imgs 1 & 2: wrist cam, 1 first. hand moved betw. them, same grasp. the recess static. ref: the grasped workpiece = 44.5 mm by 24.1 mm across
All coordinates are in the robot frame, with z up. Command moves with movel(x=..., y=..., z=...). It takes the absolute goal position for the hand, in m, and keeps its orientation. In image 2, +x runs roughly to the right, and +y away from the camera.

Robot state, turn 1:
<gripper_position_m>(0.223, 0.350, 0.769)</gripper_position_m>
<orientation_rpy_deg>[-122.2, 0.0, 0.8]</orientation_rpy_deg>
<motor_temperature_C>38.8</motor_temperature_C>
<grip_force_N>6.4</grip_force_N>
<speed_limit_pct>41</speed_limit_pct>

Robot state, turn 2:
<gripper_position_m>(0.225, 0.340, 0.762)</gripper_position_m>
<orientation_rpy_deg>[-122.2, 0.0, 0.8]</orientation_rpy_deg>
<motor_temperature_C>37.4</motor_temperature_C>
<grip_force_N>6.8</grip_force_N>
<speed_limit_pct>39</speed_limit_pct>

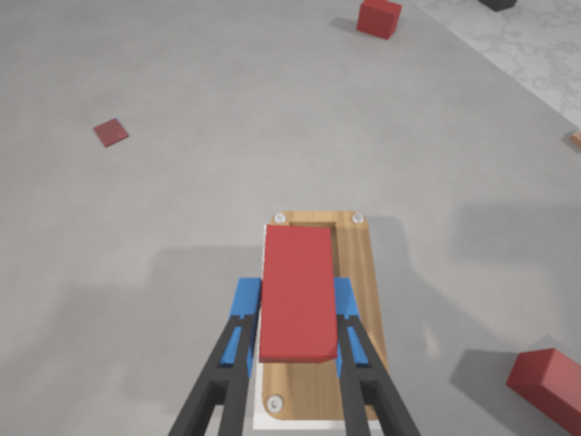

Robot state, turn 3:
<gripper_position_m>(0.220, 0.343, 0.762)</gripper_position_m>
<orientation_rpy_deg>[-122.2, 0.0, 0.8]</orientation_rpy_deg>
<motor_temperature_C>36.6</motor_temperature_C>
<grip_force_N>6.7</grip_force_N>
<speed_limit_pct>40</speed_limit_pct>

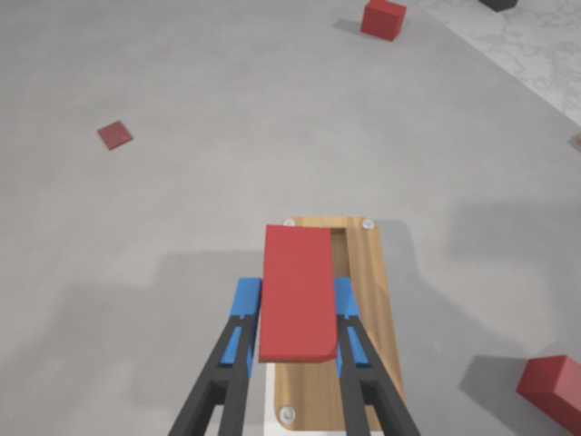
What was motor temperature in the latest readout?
36.6 C

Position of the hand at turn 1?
(0.223, 0.350, 0.769)

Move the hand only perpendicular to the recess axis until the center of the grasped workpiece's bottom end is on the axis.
movel(x=0.236, y=0.363, z=0.762)
